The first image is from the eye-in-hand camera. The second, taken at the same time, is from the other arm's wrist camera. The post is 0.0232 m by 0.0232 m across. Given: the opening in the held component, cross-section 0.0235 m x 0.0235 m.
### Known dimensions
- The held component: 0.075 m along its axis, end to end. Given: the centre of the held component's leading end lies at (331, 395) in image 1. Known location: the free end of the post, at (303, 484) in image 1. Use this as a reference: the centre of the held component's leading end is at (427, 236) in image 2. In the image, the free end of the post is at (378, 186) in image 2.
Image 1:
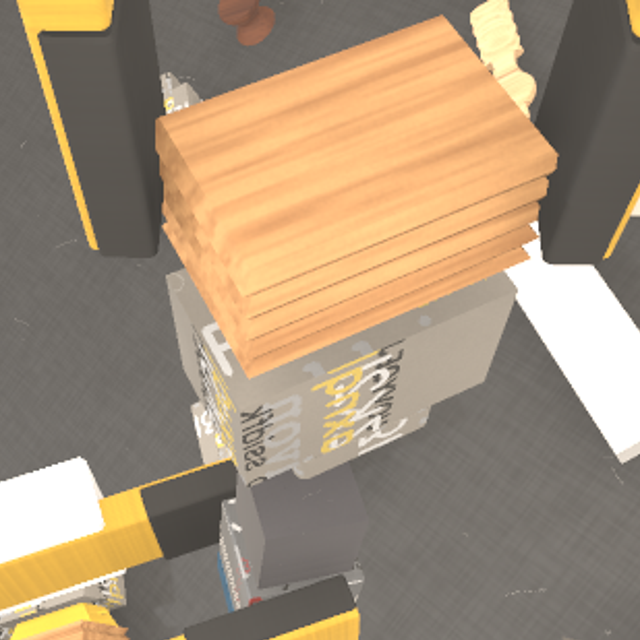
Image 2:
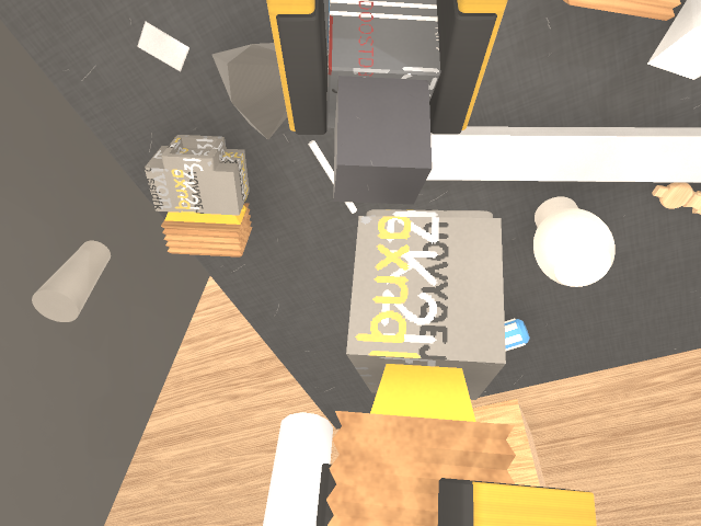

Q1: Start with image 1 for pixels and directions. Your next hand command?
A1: Swing the held component's tail end 4 degrees right and 7 degrees farther from the camera, pivoting on its leading end. Turn it 12 degrees clockwise, as seen from its tail end. Shift the held component 1.9 mm left and 17.5 mm closer to the camera. Then slide it straight on.

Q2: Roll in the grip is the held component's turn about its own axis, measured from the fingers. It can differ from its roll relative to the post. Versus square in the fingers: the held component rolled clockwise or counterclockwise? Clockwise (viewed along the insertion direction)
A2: counterclockwise
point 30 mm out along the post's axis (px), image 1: (320, 403)
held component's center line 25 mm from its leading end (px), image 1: (337, 330)
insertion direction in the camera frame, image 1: [-0.09, 0.51, 0.86]
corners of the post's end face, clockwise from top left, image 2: (336, 164), (432, 168), (413, 204), (333, 201)
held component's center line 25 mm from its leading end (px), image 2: (425, 323)
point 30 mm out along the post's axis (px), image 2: (379, 297)
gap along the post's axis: 10.5 mm
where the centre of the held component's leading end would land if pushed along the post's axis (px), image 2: (426, 201)
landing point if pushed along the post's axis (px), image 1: (325, 423)

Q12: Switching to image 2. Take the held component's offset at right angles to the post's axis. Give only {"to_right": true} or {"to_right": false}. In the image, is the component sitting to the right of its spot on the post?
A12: {"to_right": true}

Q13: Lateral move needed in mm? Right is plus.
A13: -12.9 mm
